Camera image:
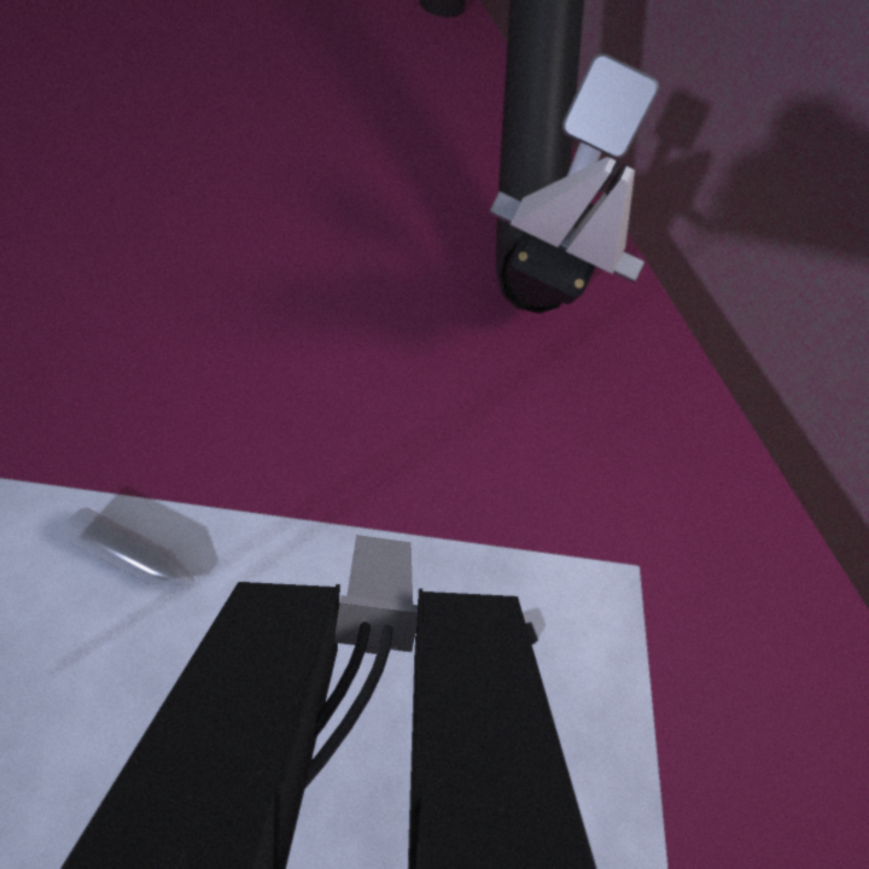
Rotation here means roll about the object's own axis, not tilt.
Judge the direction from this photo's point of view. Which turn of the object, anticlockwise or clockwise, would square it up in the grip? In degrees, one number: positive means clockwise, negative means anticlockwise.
-6
